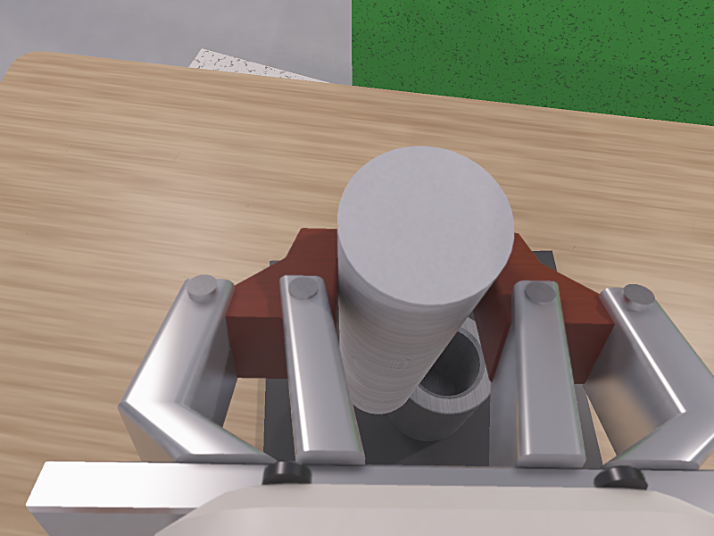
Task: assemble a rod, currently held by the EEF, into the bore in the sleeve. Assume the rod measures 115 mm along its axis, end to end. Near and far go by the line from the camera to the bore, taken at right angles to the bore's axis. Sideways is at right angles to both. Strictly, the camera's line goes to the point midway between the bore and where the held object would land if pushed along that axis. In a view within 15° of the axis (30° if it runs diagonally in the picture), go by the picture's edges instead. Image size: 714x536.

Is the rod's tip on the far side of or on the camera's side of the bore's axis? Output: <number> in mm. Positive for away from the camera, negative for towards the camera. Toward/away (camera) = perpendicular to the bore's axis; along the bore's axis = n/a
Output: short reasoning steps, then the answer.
Bottom at (377, 375), bore at (445, 359)
Gap along the axis ≈ 12.9 mm
Pushed straight in, it lands at (376, 385)
Its miss has a component of 48.1 px towards the camera
Scale that way ≈ 2.63 px/mm
Offset = 48.1 / 2.63 = 18.3 mm
Answer: -18.3

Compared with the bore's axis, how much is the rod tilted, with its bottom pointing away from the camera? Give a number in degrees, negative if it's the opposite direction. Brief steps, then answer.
If it were straight, the rod would be seen about 16° from end-on
It's seen about 12° from end-on
Its back end leans 16 - 12 = 4° towards the camera, so its bottom points away from the camera
Answer: +4

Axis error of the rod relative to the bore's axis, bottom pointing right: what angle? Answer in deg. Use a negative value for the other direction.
-3

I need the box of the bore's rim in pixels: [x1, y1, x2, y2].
[410, 326, 480, 394]

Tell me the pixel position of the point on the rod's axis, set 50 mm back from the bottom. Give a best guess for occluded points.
(389, 337)

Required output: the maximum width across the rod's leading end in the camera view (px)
76 px

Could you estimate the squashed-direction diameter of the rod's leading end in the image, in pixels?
74 px

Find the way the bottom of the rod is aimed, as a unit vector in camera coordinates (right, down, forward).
[-0.03, 0.38, 0.92]

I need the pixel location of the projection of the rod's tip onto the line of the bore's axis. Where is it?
(451, 348)

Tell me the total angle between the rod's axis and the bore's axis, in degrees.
5°
